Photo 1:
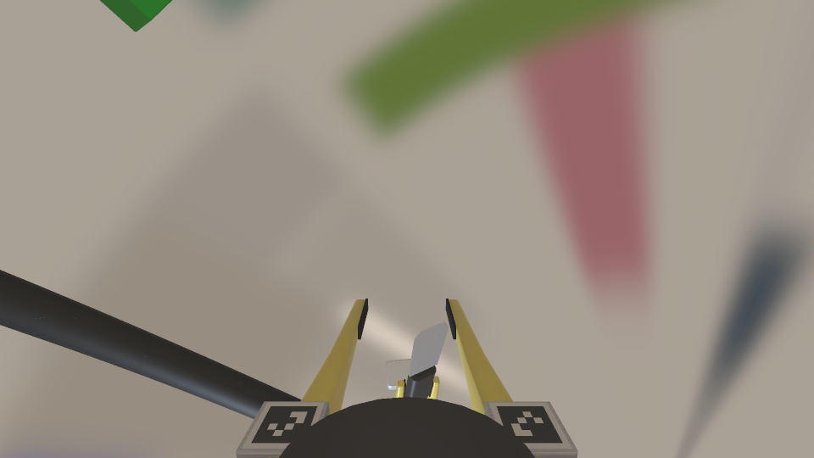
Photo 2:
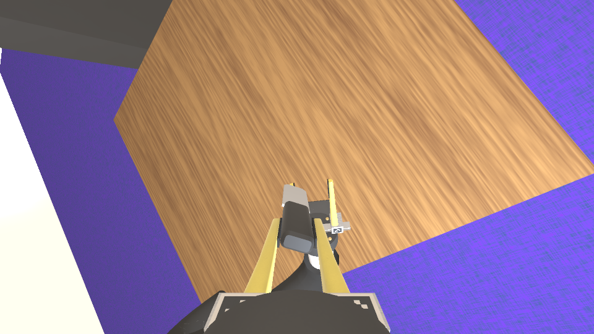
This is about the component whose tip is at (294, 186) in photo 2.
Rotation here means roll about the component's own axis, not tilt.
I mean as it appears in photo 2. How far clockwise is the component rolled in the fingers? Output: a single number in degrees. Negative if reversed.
18
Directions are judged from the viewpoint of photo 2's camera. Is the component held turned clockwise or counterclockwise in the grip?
clockwise
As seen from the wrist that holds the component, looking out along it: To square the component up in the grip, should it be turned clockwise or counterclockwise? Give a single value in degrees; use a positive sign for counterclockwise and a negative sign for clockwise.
18
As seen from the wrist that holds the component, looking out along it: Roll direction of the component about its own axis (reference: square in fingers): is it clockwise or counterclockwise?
clockwise
